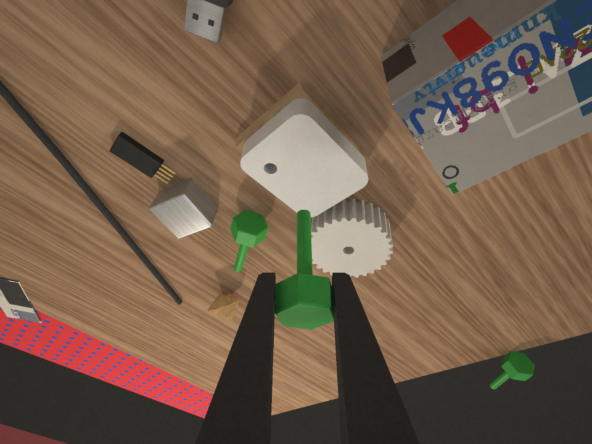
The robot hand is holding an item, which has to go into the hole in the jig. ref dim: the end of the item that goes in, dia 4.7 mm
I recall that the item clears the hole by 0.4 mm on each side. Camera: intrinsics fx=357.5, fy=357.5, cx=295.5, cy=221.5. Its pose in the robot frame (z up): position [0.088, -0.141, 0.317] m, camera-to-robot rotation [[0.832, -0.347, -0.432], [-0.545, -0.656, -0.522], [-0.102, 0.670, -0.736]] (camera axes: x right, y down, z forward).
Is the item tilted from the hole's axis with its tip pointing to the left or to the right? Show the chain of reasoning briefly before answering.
Tip at [303, 214]
30 mm back along its center line: [305, 291]
If it were straight, that would be at [302, 288]
The difference has a component of 3.7 px to the right
At about 3.44 px/mm, that's 3.7 / 3.44 = 1.1 mm
Its back end leans asin(1.1 / 30) = 2° that way, so its tip points to the left
=> left
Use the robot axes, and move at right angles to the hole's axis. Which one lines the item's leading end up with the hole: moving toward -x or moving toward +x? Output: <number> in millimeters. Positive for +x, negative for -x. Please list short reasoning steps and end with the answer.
Move to the right ≈ -13.7 mm, along [0.79, -0.61, -0.08]
Move away from the viewer ≈ 4.2 mm, along [-0.62, -0.78, -0.07]
x: -13.7 × 0.79 + 4.2 × -0.62 = -13.4 mm
=> -13.4
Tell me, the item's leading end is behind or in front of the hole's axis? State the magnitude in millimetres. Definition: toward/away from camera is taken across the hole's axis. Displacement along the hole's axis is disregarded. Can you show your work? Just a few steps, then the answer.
Tip at [303, 214], hole at [270, 168]
Gap along the axis ≈ 28.5 mm
Pushed straight in, it lands at [304, 163]
Its miss has a component of 8.3 px toward the viewer
Scale that way ≈ 1.98 px/mm
Offset = 8.3 / 1.98 = 4.2 mm
=> in front, 4.2 mm
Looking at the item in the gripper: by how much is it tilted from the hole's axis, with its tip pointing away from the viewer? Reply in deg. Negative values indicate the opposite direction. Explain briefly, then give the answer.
Tip at [303, 214]
30 mm back along its center line: [305, 291]
If it were straight, that would be at [302, 288]
The difference has a component of 3.6 px away from the viewer
At about 1.9 px/mm, that's 3.6 / 1.9 = 1.9 mm
Its back end leans asin(1.9 / 30) = 4° that way, so its tip points toward the viewer
=> -4
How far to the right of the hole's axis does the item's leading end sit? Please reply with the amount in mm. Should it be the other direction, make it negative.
13.7
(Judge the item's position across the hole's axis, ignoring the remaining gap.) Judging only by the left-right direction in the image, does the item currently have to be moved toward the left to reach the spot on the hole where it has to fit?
Yes
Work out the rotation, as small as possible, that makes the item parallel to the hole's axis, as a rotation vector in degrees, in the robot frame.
[-4, 1, 0]
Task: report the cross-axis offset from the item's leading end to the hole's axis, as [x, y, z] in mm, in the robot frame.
[-13.4, 5.1, 0.8]
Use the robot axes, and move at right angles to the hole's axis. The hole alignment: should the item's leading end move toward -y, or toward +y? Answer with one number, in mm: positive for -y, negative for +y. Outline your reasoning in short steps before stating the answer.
Move to the right ≈ -13.7 mm, along [0.79, -0.61, -0.08]
Move away from the viewer ≈ 4.2 mm, along [-0.62, -0.78, -0.07]
y: -13.7 × -0.61 + 4.2 × -0.78 = 5.1 mm
=> -5.1
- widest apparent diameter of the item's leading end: 14 px
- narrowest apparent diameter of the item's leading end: 9 px
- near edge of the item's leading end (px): [304, 209]
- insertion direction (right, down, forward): [0.03, -0.73, 0.68]
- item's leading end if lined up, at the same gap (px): [263, 219]
